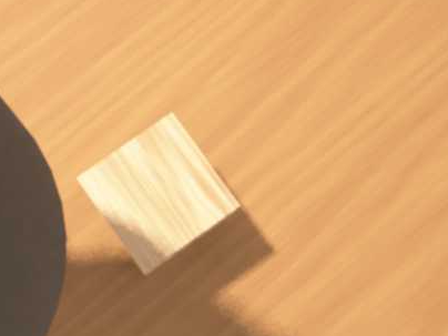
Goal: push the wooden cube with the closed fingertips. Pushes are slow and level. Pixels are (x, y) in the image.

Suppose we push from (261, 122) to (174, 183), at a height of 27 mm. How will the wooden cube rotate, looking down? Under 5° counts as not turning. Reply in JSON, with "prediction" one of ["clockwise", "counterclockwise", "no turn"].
{"prediction": "no turn"}
